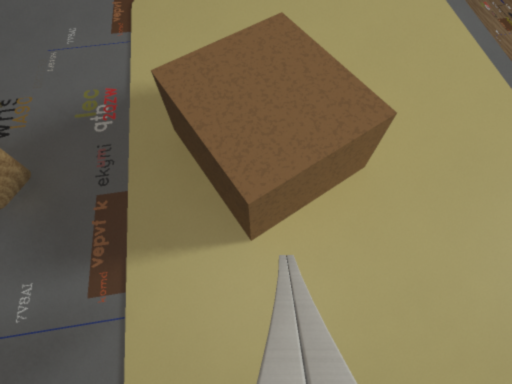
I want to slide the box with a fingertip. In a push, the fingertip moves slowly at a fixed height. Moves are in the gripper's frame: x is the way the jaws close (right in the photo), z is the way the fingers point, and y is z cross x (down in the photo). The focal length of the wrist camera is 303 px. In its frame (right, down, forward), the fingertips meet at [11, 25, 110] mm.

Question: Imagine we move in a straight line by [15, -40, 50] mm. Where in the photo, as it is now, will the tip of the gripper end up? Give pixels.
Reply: [310, 120]

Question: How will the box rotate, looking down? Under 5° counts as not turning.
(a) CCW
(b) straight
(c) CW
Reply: a

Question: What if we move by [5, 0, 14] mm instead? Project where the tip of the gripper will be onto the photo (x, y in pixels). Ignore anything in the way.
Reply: [294, 239]

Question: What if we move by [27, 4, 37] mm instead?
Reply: [336, 217]

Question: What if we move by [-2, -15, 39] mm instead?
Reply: [274, 181]

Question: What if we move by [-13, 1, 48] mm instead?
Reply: [251, 202]

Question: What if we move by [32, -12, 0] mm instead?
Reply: [380, 233]

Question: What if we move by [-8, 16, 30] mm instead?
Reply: [262, 248]

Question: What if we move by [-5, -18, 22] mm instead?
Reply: [269, 190]
